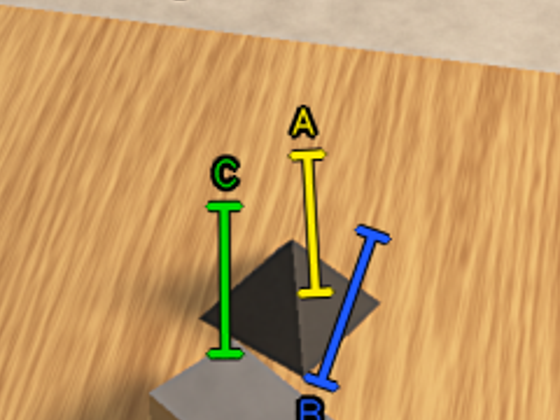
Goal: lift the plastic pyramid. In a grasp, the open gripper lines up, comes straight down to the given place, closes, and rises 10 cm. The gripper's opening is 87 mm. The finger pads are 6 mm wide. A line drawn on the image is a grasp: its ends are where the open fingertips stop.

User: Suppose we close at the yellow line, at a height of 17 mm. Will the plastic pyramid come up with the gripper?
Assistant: No.
